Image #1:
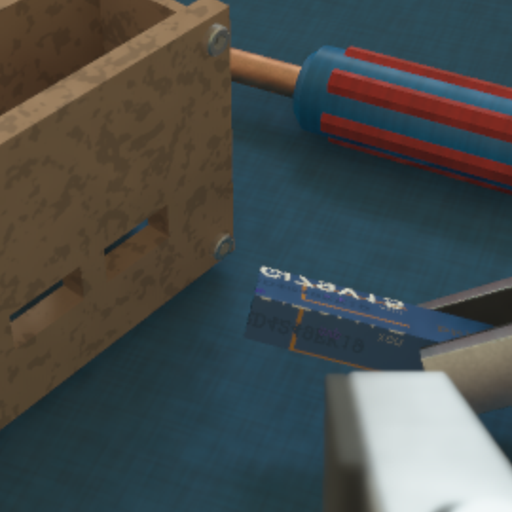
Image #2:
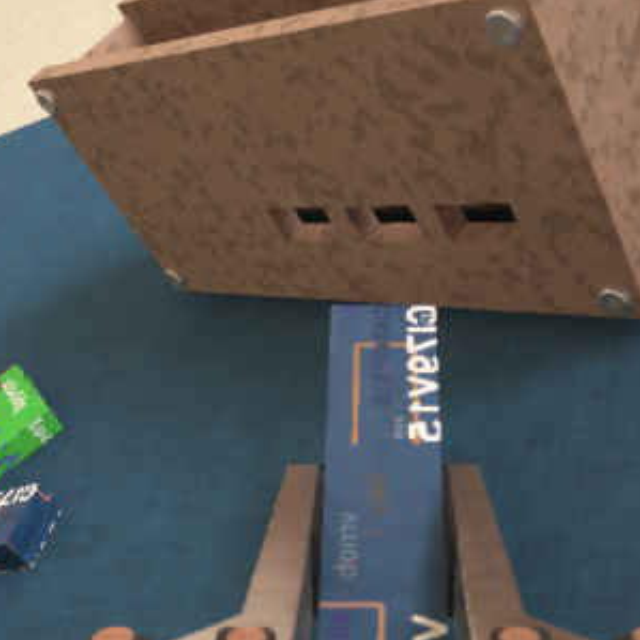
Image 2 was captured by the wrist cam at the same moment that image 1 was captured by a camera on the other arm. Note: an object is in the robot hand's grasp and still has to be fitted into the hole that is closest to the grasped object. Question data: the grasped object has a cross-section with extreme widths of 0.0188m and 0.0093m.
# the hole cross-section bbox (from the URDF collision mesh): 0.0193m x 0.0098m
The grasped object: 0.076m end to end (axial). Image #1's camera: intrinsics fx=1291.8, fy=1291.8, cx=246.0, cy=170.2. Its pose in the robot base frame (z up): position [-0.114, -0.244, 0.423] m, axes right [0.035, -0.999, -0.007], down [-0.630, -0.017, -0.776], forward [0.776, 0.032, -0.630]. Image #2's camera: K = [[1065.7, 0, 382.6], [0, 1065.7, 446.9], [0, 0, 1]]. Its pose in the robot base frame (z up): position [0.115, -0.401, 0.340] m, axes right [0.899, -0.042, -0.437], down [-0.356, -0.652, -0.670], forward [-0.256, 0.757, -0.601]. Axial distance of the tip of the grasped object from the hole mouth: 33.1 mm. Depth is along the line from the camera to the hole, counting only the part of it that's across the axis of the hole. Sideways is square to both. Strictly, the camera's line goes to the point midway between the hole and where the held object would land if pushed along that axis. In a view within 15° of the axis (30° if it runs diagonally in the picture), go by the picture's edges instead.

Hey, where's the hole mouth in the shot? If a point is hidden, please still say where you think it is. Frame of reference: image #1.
(137, 243)

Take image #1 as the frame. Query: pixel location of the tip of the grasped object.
(252, 300)

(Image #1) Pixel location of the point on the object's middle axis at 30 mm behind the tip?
(395, 337)

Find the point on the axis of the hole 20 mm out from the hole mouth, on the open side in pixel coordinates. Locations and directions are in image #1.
(204, 285)

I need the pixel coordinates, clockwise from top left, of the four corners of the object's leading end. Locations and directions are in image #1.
(260, 266), (254, 294), (243, 337), (250, 306)

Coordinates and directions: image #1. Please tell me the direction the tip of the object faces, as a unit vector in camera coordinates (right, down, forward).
[-0.97, -0.25, 0.02]

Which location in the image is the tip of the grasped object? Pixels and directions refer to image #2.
(383, 322)

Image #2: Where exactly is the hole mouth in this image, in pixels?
(479, 223)

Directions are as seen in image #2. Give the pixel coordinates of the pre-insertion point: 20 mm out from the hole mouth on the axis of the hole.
(427, 290)

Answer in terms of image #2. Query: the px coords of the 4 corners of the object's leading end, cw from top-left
(331, 305), (434, 305), (433, 339), (333, 339)

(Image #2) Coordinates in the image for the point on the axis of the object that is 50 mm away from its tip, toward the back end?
(383, 557)

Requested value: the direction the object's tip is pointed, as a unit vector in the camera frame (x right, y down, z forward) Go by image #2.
[0.00, -0.81, 0.59]

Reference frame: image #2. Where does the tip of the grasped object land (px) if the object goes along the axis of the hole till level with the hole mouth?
(472, 208)

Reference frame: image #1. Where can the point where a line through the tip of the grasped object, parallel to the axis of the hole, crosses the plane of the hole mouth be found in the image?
(137, 229)

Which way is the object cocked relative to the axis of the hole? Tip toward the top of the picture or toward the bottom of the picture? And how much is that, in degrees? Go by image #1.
Down, 17.3°

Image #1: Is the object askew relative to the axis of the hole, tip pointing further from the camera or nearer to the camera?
Nearer

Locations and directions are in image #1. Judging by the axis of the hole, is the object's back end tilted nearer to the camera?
No

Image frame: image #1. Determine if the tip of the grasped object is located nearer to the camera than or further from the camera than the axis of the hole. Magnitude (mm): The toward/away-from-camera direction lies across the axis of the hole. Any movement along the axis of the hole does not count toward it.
Nearer, 2.8 mm

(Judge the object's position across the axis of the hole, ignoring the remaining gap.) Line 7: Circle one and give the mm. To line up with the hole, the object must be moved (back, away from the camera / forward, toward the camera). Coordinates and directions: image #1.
Back, away from the camera, 2.8 mm

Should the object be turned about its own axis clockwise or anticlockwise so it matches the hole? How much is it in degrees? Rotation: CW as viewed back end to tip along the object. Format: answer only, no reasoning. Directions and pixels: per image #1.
Anticlockwise, 29.4°
